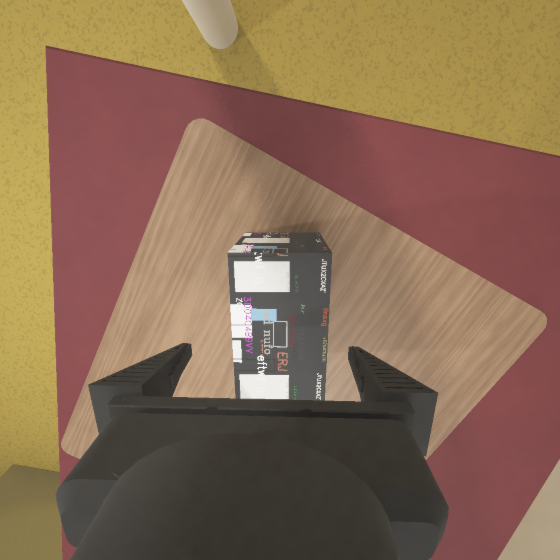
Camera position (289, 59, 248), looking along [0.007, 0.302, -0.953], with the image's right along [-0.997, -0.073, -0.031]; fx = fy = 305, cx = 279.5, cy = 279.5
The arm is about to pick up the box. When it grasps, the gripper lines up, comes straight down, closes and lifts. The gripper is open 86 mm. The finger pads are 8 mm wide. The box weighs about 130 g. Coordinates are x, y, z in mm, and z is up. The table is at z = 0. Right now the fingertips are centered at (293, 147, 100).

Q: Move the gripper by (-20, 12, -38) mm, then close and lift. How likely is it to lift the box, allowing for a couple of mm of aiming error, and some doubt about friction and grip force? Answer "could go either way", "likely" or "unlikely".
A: could go either way
